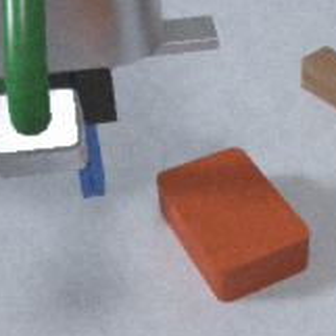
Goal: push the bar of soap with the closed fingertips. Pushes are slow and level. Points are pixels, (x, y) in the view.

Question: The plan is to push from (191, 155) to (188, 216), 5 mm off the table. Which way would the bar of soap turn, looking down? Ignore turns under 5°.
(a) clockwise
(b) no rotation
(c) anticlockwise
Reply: c
